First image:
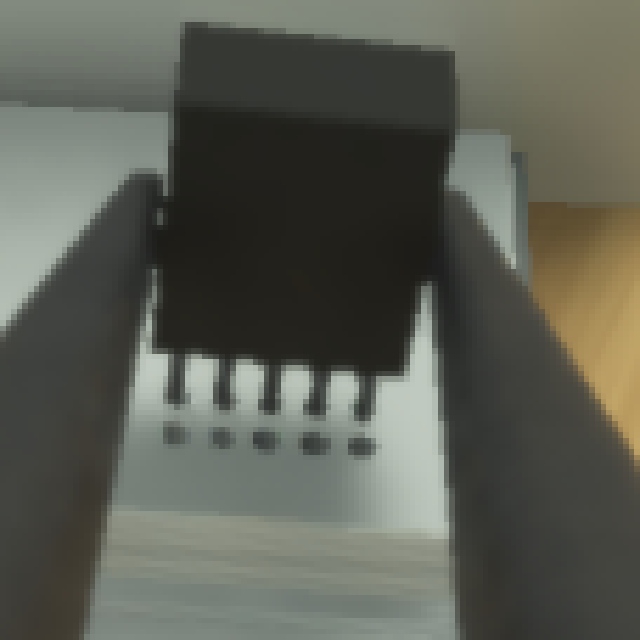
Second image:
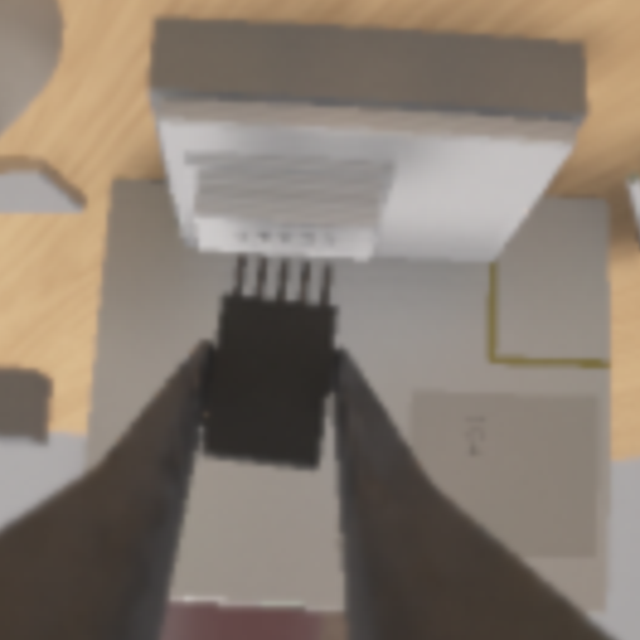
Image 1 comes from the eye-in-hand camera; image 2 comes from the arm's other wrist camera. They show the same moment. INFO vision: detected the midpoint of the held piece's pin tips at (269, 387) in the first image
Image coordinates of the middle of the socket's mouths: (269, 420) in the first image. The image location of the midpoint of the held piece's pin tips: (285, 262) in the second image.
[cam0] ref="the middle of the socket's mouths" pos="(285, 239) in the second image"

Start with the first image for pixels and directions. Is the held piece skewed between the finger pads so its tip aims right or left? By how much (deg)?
left, 4°

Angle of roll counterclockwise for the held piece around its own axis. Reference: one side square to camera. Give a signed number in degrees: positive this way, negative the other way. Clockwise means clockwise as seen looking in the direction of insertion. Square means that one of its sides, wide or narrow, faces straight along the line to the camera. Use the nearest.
4

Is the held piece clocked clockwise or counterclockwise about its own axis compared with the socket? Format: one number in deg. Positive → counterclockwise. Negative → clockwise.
0

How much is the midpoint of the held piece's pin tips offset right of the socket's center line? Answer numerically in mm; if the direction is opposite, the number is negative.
0

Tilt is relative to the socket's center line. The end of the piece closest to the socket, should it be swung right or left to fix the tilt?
It should be swung right.

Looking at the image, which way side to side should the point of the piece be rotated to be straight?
Right
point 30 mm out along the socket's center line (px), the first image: (283, 141)
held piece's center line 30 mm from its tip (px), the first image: (313, 101)
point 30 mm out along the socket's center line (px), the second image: (275, 422)
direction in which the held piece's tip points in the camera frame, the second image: [0.14, -0.95, 0.28]
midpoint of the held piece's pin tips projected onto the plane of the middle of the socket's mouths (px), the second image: (286, 239)
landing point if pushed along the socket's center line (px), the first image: (268, 421)
